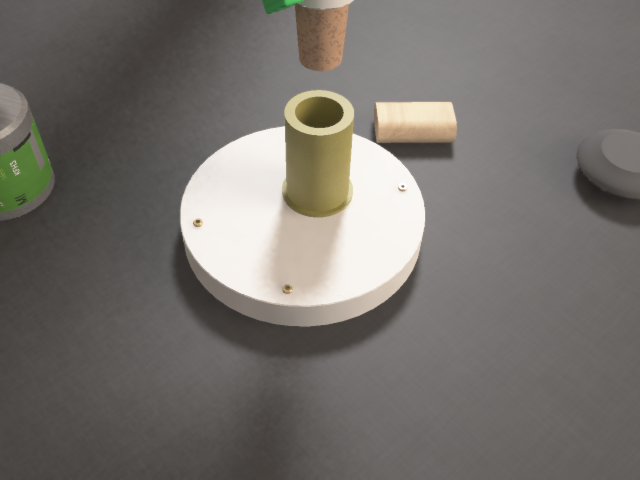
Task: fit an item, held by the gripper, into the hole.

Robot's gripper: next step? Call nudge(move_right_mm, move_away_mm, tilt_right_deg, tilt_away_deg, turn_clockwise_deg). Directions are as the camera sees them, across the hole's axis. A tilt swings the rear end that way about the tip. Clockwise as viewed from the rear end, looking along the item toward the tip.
nudge(0.0, 0.0, 0, 0, 0)
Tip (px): (320, 58)
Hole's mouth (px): (319, 112)
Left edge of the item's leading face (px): (299, 57)
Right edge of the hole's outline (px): (343, 112)
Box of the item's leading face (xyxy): [299, 45, 341, 71]
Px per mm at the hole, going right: 2.5
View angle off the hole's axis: 50.3°
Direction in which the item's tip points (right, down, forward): [-0.02, 0.65, 0.76]
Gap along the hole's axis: 0.0261 m
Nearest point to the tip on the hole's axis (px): (320, 58)
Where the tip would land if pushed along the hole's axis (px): (319, 112)
